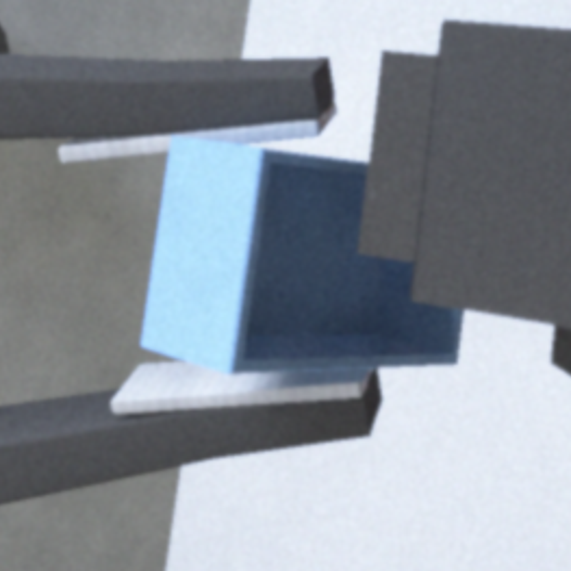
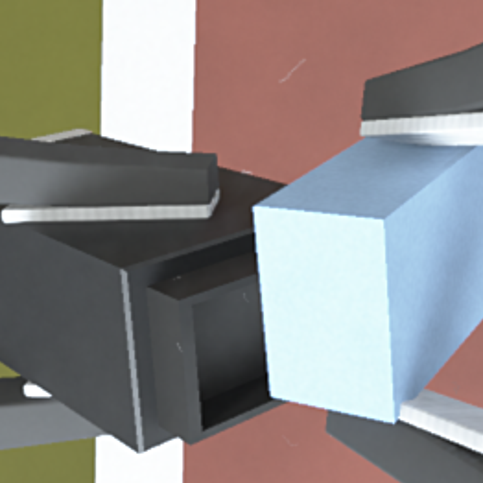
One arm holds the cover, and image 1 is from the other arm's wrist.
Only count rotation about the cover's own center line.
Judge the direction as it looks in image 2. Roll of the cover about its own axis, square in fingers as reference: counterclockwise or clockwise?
Counterclockwise

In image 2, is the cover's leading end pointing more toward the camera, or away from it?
Away

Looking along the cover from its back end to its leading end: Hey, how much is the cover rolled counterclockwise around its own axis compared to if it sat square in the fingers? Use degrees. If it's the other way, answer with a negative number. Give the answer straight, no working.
+22
